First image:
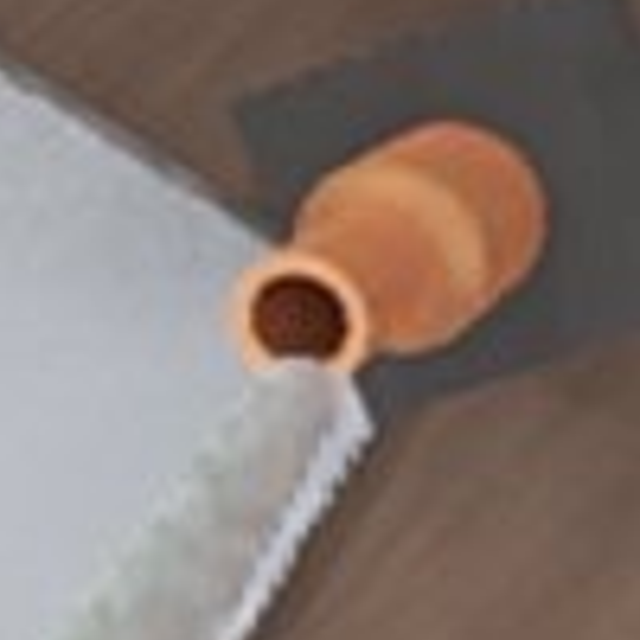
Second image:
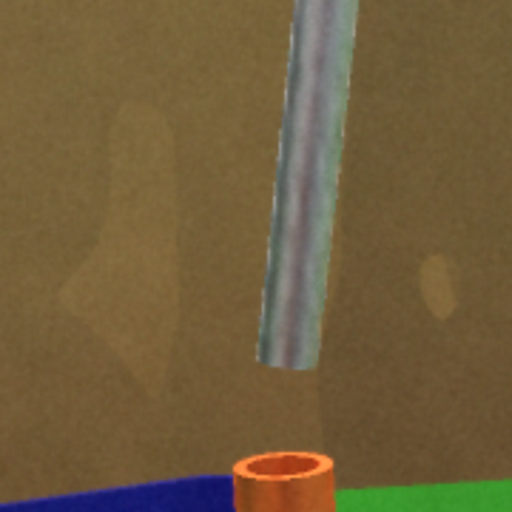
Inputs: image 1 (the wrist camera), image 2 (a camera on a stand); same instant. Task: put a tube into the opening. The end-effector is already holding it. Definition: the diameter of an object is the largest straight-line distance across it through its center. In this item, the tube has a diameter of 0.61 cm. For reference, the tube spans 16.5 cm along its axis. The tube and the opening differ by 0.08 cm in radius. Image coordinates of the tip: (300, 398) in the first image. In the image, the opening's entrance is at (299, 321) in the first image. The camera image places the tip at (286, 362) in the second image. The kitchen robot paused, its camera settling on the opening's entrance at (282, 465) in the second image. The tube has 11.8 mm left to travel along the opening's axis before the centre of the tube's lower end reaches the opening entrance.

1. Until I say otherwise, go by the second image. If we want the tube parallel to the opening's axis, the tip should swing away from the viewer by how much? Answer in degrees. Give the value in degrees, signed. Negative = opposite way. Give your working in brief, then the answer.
If it were straight, the tube would be seen about 77° from end-on
It's seen about 78° from end-on
Its rear end leans 78 - 77 = 1° away from the viewer, so its tip points toward the viewer
Final answer: 1

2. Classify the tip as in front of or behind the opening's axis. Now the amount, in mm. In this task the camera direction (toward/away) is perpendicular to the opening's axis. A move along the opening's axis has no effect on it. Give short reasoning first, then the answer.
The second image: tip at (286, 362), opening at (282, 465)
The first image: tip at (300, 398), opening at (299, 321)
Let g be the gap along the axis, d the offset away from the second image's camera, and s the offset to the right in the second image
s ≈ 1.0 mm
In the second image it looks 10.2 mm out along the axis: 0.96 g + 0.27 d = 10.2
In the first image it looks 4.5 mm across the axis (down is positive): -0.96 d + 0.28 s = 4.5
Solving: g = 11.9 mm, d = -4.4 mm
Final answer: in front, 4.4 mm

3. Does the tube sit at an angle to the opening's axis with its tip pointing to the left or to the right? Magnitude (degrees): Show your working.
Tip at (286, 362)
30 mm back along its center line: (320, 56)
If it were straight, that would be at (269, 56)
The difference has a component of 51.1 px to the right
At about 10.45 px/mm, that's 51.1 / 10.45 = 4.9 mm
Its rear end leans asin(4.9 / 30) = 9° that way, so its tip points to the left
Final answer: left, 9°
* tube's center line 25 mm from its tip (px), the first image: (273, 439)
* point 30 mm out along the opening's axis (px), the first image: (201, 389)
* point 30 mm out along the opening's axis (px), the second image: (265, 173)
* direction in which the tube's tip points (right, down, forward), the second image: [-0.10, 0.96, 0.26]
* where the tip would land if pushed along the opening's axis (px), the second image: (293, 476)
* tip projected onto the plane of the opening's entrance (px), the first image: (334, 371)

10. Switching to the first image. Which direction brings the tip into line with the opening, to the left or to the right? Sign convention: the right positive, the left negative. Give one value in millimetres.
-2.2

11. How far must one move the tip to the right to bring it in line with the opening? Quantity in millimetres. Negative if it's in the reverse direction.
-2.2
